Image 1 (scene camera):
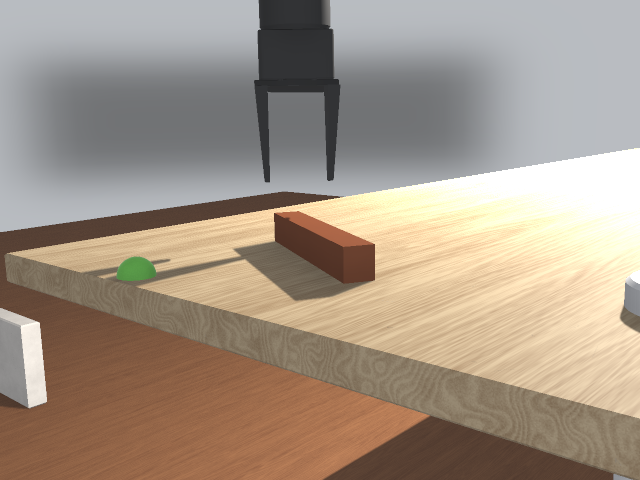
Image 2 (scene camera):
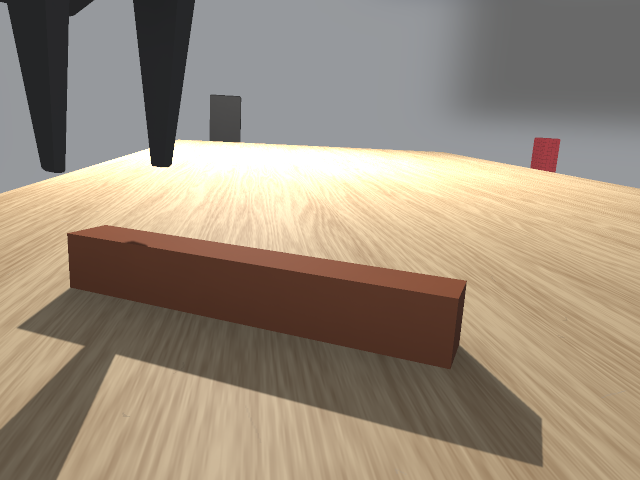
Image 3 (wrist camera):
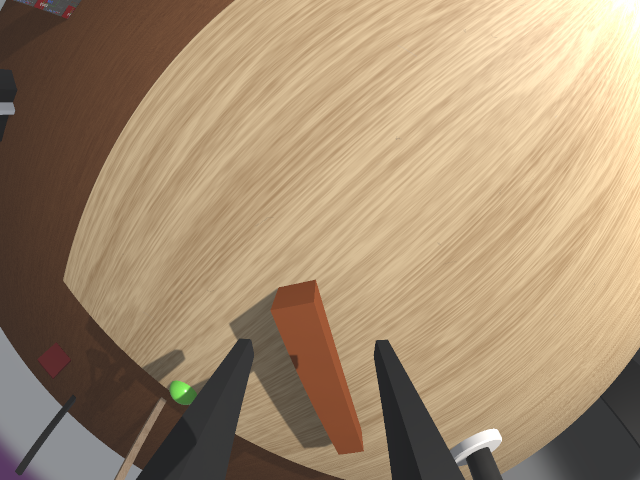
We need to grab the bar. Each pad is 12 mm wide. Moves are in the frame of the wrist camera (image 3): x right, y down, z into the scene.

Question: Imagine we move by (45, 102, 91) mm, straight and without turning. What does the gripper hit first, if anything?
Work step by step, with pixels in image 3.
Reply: Path of the gripper's tip: (312, 349) to (363, 402)
Height above the table: 62 mm to 5 mm
After 82 mm, a finger hits the bar at (303, 386).
Answer: The bar
